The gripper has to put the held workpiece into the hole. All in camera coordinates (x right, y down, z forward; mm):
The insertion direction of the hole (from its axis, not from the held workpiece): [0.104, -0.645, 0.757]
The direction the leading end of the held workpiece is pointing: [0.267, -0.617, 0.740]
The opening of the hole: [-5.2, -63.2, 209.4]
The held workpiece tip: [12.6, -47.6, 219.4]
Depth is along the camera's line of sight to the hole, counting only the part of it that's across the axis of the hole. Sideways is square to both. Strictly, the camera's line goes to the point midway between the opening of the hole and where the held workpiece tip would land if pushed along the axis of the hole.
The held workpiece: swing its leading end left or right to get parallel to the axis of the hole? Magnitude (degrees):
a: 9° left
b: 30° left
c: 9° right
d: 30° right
a

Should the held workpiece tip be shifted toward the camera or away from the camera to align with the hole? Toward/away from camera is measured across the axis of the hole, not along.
Toward

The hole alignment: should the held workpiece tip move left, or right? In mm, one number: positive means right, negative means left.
-20.9
